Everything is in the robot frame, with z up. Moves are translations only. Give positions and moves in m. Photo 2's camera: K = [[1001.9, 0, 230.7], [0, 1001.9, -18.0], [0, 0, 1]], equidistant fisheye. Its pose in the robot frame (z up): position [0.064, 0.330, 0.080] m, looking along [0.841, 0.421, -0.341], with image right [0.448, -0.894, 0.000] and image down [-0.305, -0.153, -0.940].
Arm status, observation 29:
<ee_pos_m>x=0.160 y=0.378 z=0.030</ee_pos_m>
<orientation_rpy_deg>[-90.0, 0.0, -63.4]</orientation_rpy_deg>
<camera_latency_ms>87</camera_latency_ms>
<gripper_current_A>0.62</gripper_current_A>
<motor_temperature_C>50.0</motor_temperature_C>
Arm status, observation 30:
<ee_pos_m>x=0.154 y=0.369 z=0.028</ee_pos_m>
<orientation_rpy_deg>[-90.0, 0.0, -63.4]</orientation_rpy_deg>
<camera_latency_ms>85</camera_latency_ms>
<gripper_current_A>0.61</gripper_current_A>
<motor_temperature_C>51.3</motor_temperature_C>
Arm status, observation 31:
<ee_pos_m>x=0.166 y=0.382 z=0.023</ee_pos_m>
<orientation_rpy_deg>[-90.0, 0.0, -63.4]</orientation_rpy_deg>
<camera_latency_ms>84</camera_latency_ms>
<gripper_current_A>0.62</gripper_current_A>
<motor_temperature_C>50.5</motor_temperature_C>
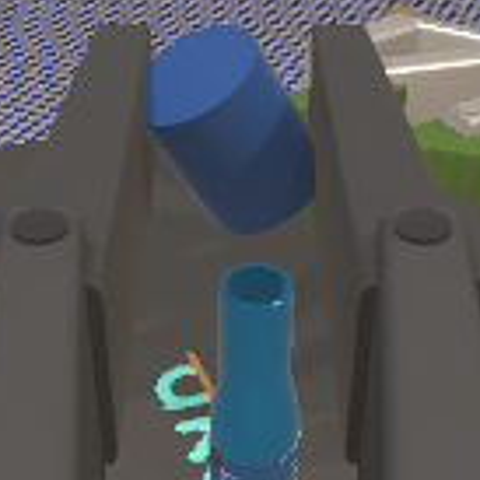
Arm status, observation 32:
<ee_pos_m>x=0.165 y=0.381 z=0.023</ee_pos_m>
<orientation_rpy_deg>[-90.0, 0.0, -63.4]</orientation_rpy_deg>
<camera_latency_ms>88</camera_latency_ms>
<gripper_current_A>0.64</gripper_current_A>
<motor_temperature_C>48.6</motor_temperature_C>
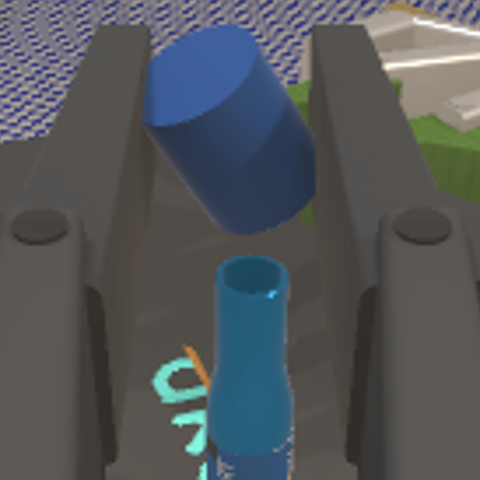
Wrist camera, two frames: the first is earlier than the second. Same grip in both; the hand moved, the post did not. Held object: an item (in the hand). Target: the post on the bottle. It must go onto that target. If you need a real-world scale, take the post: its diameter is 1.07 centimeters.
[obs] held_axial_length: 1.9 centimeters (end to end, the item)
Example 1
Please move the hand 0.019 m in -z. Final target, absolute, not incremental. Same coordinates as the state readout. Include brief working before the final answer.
Now at x=0.165 y=0.381 z=0.023
Move by x=0.000 y=0.000 z=-0.019
x: 0.165 + 0.000 = 0.165
y: 0.381 + 0.000 = 0.381
z: 0.023 - 0.019 = 0.004
Final answer: x=0.165 y=0.381 z=0.004
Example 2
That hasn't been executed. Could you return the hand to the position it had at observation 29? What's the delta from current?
x=-0.005 y=-0.003 z=0.007
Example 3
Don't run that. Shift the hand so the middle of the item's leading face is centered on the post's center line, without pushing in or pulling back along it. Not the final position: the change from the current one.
x=0.011 y=0.007 z=0.000
